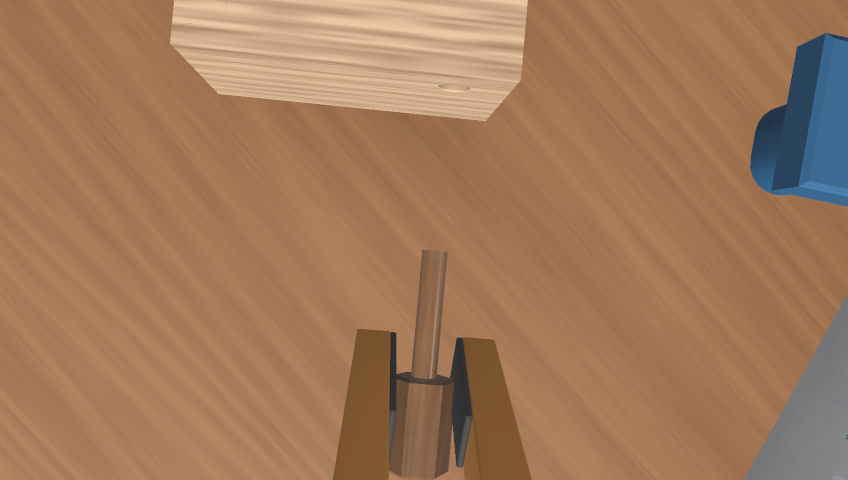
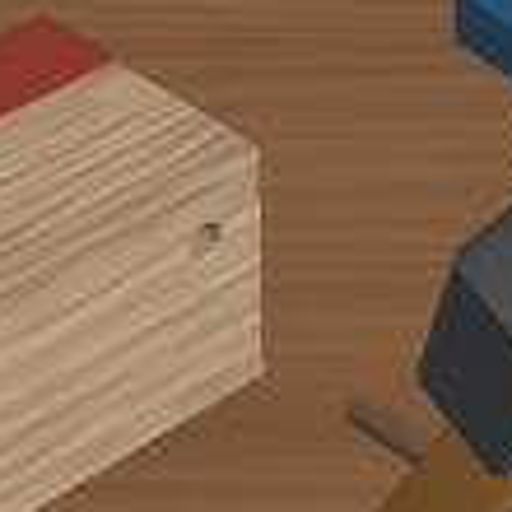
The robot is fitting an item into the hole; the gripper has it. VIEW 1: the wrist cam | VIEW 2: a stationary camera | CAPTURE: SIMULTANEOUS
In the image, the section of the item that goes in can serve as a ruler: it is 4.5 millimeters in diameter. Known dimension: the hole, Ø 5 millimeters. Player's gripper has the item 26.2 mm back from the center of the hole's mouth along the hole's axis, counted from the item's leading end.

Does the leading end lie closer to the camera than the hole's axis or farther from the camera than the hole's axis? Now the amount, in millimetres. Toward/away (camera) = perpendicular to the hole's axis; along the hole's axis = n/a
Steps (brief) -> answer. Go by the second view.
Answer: The second view: leading end at [357, 407], hole at [206, 242]
The first view: leading end at [434, 250], hole at [454, 88]
Let g be the gap along the axis, d the offset away from the second view's camera, and s the offset downward in the second view
s ≈ 7.2 mm
In the second view it looks 25.9 mm out along the axis: 0.8 g + 0.6 d - 0.01 s = 25.9
In the first view it looks -0.9 mm across the axis (right is positive): 0.6 d - 0.8 s = -0.9
Solving: g = 26.4 mm, d = 8.1 mm
Answer: Farther, 8.1 mm
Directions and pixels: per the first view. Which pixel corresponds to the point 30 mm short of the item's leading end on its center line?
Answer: [419, 423]
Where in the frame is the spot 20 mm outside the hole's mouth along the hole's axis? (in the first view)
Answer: [443, 211]
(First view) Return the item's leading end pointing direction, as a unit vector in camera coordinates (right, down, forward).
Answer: [0.09, -1.00, 0.02]
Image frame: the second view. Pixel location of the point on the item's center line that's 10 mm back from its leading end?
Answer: [416, 445]
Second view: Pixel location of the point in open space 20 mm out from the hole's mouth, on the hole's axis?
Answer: [321, 313]
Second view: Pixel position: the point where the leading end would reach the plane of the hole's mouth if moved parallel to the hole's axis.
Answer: [209, 312]
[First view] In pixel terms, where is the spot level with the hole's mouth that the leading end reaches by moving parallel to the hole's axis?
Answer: [448, 101]
